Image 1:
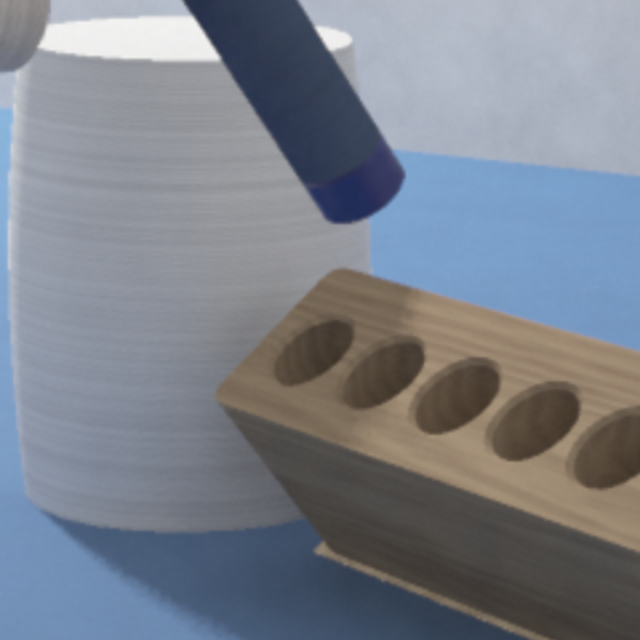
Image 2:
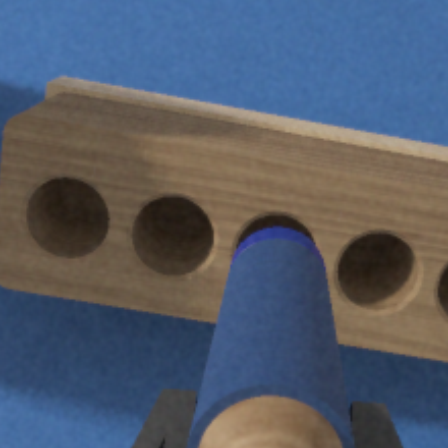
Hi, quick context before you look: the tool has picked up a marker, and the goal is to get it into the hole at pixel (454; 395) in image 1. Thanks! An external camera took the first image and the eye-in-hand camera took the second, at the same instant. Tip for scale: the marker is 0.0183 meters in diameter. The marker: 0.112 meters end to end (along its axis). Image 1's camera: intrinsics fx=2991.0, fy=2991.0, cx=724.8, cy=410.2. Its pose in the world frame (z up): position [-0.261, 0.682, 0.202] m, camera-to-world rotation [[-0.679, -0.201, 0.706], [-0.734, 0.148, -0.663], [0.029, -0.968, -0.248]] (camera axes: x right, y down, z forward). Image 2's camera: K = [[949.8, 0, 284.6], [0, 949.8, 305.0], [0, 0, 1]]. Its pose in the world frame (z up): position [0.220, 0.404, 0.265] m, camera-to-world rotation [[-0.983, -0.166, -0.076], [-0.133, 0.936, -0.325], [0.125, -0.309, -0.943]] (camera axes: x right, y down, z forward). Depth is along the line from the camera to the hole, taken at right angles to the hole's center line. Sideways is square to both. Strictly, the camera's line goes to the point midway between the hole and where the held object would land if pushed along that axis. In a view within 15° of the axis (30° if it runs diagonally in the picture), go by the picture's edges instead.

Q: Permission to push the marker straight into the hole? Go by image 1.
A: No. Tilt the marker's back end 2 degrees toward the viewer, pivoting on its leading end. Move the marker 7.8 mm to the left and 5.5 mm toward the viewer. Then slide it straight in.
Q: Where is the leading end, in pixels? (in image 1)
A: (366, 196)
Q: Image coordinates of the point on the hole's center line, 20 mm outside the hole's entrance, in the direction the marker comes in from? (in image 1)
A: (407, 326)
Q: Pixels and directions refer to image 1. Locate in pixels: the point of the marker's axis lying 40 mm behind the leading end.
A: (263, 36)
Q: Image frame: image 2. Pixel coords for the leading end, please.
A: (277, 273)
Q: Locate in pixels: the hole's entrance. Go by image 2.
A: (276, 255)
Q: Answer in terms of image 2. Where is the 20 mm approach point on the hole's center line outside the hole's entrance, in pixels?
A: (277, 279)
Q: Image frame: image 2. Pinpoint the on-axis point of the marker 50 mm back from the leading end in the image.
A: (274, 360)
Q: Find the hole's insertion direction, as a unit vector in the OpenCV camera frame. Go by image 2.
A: [-0.02, -0.32, 0.95]
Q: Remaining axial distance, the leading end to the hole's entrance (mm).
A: 46.8 mm
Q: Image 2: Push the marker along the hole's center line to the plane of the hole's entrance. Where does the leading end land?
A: (275, 217)
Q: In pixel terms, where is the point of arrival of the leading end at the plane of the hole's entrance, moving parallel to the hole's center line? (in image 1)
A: (478, 362)
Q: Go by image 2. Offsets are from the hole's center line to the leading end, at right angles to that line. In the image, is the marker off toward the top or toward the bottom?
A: Top
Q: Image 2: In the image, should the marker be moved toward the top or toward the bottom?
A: Bottom
